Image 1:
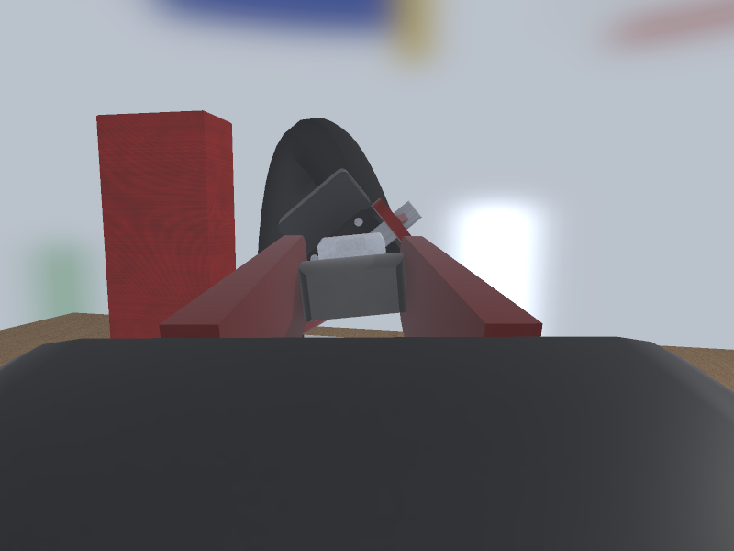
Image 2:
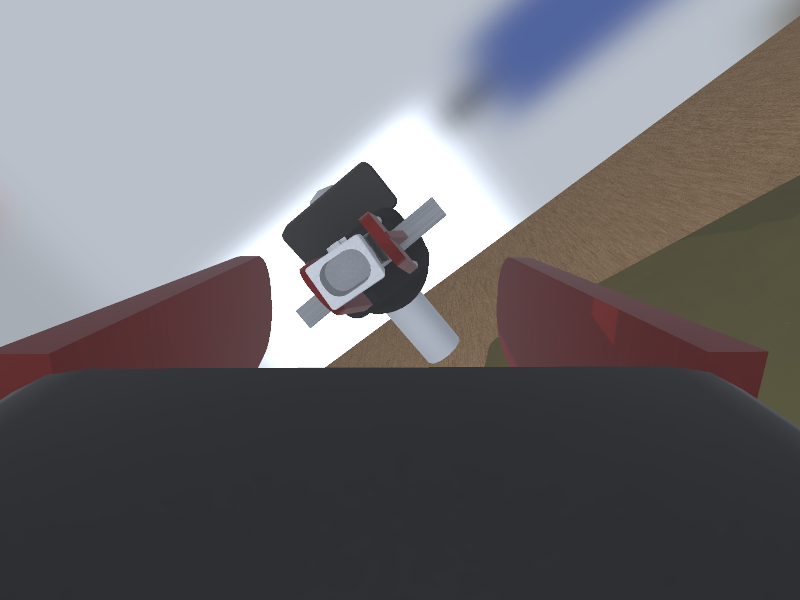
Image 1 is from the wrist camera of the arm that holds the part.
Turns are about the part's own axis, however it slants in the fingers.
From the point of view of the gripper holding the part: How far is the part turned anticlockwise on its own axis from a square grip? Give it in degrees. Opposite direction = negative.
+5.5
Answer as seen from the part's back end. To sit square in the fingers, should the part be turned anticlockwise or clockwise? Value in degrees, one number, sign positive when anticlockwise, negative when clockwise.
-5.5
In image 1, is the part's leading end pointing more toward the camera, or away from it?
Away
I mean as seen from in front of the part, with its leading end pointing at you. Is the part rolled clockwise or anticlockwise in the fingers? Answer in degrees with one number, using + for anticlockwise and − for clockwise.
-5.5
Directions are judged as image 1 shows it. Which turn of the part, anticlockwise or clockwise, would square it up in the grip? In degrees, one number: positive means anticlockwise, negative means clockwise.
-5.5
